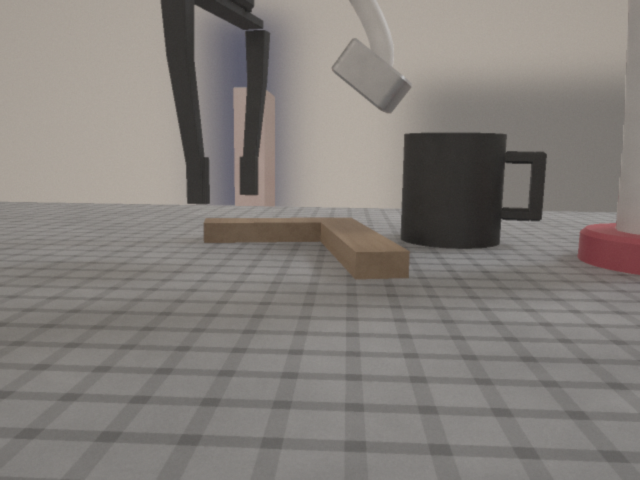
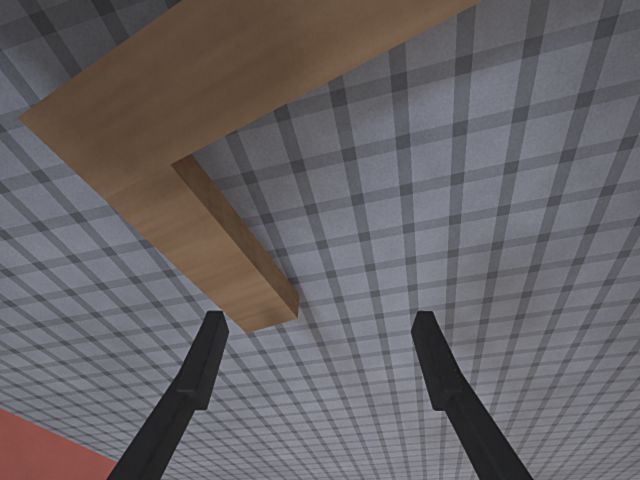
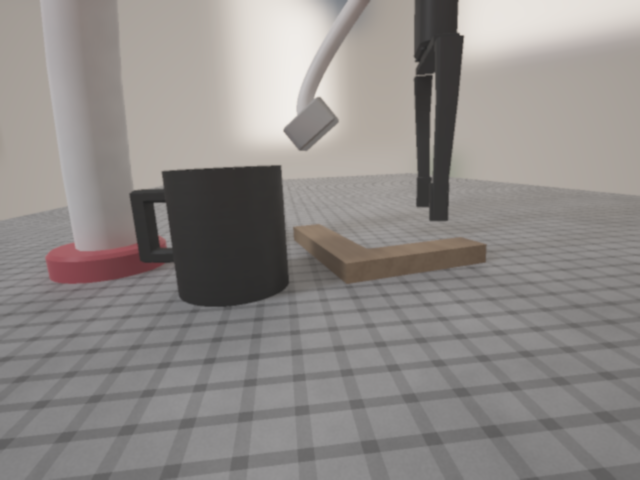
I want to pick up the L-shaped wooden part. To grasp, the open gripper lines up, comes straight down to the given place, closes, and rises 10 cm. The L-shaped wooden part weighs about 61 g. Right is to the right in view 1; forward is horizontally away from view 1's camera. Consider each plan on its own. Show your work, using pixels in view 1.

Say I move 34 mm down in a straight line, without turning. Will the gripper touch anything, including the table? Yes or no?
Path of the gripper's tip: (226, 198) to (227, 247)
Height above the table: 34 mm to 0 mm
After 19 mm, a finger hits the L-shaped wooden part at (240, 220).
Answer: Yes

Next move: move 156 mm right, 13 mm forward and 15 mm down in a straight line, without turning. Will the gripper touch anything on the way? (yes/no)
Path of the gripper's tip: (226, 198) to (448, 221)
Height above the table: 34 mm to 19 mm
After 111 mm, a finger hits the mug at (405, 134).
Answer: yes

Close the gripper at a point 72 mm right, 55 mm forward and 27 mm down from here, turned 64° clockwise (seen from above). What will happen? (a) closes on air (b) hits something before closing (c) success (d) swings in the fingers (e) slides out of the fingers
Open fingertips: (286, 229) and (373, 228)
Their height above the table: 6 mm
Way in: a finger hits the L-shaped wooden part at (286, 220).
Answer: b

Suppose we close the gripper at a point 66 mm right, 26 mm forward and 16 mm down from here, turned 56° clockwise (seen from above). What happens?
Open fingertips: (275, 220) and (366, 217)
Their height above the table: 18 mm
Way in: clear.
Between the pads: nothing. They close 3 mm short of it.
Answer: The fingers miss it, and close on air.

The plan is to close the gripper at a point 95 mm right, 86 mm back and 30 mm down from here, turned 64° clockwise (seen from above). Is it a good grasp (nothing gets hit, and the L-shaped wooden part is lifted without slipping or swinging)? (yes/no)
Open fingertips: (312, 272) and (439, 269)
Their height above the table: 4 mm
Way in: clear.
The fingers overlap it by 11 mm from their tips.
Width at the pads: 28 mm
Once gripped, the pads press on it head-on.
Weight: about 61 g
Center of mass: (317, 237), 97 mm horizontally from the middle of where it's gripped
The pads can hold that.
Answer: yes

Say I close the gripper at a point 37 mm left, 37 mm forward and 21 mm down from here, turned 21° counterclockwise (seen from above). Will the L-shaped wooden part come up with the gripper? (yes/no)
Open fingertips: (193, 216) and (177, 228)
Their height above the table: 13 mm
Way in: clear.
Between the pads: nothing. They close 9 mm to the side of it.
Answer: no
